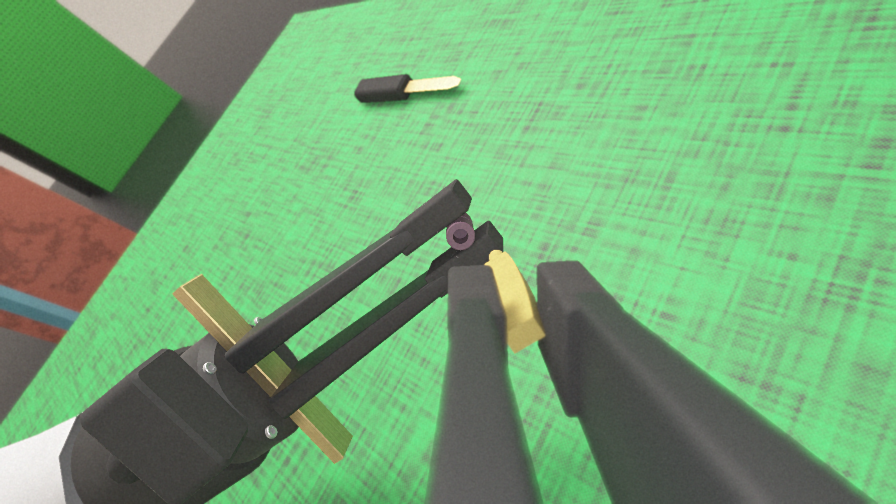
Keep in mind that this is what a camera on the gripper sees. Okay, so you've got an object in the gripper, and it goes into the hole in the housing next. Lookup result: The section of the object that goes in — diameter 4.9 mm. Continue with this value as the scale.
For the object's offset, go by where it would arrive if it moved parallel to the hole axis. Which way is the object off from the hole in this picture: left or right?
right
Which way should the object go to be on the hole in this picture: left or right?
left
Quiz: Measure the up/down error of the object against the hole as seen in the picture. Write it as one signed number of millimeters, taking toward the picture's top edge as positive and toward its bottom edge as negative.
-4.3 mm
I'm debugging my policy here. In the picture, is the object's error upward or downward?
Downward
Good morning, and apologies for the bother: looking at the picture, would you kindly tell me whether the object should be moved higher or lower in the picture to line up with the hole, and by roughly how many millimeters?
Higher, by 4.3 mm
